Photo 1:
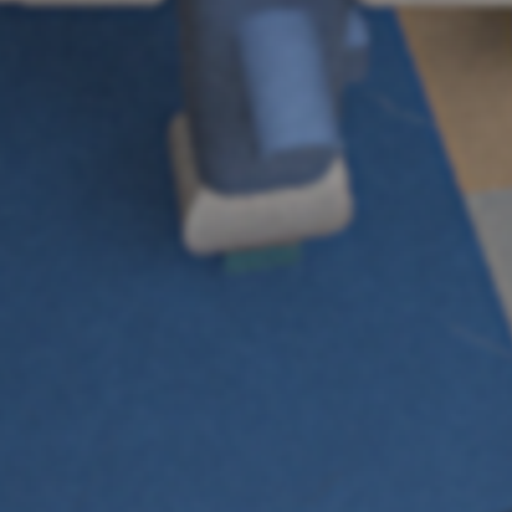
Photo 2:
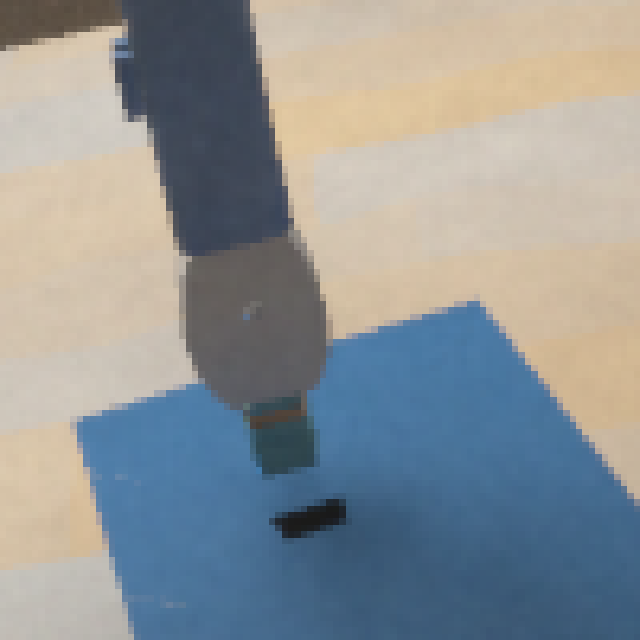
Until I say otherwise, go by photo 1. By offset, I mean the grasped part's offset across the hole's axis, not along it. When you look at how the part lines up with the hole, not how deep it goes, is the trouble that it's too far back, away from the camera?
No

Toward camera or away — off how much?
4 mm toward the camera.

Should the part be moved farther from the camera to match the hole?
Yes

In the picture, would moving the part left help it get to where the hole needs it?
Yes

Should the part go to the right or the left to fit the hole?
It should go to the left.

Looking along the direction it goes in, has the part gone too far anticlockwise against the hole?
No
